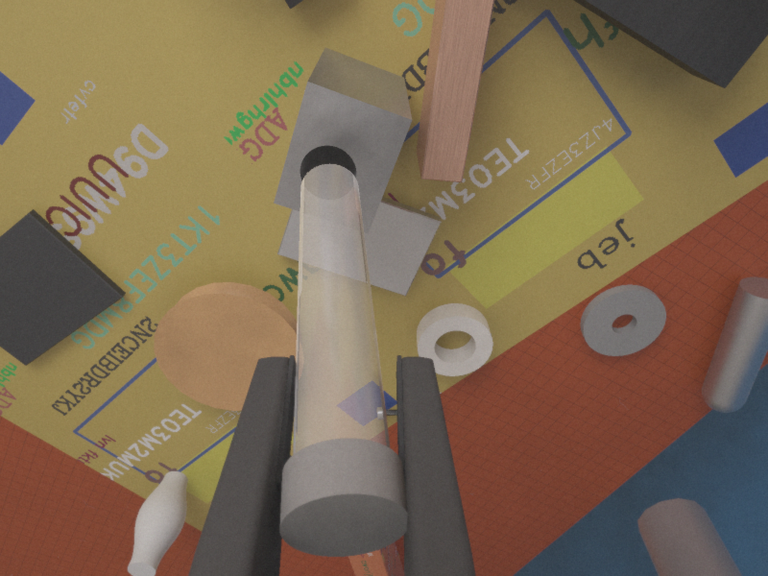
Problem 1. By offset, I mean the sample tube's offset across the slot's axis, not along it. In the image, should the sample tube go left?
Yes

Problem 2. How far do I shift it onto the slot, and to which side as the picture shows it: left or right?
1.4 mm to the left

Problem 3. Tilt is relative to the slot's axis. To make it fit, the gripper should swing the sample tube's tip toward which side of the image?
Right

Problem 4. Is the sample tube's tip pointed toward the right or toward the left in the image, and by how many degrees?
Toward the left, 7°

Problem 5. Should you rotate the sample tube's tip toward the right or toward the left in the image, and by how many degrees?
Toward the right, 7°

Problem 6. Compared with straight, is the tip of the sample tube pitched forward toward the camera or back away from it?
The tip is pitched forward toward the camera.

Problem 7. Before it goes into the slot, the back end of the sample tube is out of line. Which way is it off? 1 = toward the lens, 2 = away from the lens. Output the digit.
2

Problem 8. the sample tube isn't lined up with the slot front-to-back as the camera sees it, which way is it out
forward, toward the camera
